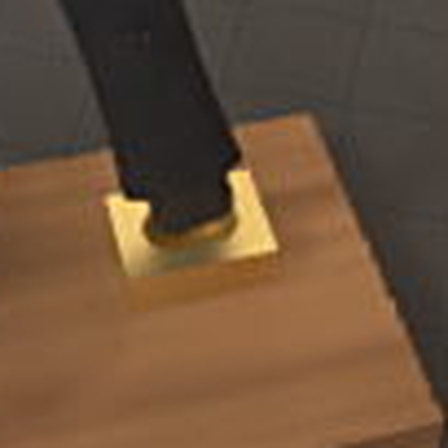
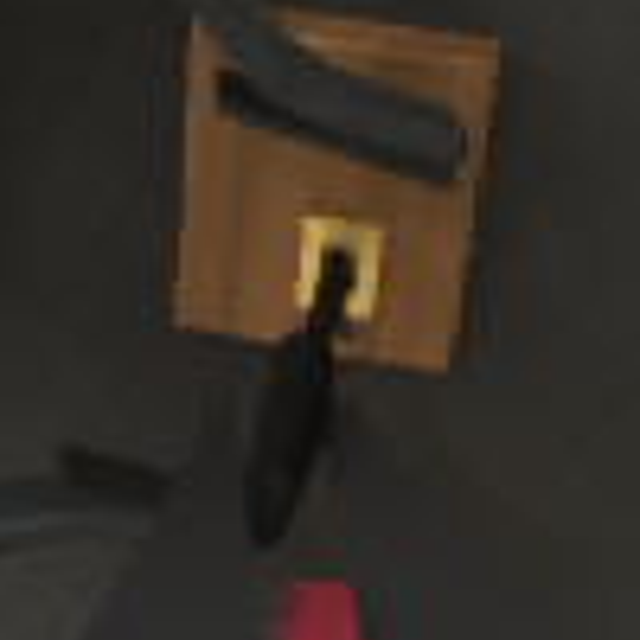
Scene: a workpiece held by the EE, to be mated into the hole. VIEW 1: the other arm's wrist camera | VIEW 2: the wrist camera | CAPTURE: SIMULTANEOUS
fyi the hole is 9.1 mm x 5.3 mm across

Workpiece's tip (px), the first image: (195, 212)
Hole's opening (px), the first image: (190, 223)
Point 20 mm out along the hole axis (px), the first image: (193, 71)
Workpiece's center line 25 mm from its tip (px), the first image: (130, 23)
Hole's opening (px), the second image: (339, 267)
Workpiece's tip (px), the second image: (337, 276)
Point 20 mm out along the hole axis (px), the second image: (313, 349)
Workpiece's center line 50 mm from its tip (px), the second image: (290, 422)
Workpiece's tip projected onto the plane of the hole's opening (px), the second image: (338, 270)
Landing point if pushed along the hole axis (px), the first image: (195, 222)

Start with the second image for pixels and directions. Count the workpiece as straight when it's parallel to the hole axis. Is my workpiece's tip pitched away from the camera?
Yes.

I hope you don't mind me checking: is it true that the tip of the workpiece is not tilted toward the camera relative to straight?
Yes

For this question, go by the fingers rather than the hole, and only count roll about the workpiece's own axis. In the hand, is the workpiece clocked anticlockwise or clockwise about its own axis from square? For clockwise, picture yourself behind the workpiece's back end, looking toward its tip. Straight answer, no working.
Clockwise

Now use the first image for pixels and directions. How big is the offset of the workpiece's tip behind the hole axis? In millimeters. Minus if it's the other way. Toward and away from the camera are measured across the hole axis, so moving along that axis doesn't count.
+0.1

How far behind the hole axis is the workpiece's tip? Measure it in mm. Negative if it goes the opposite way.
+0.1
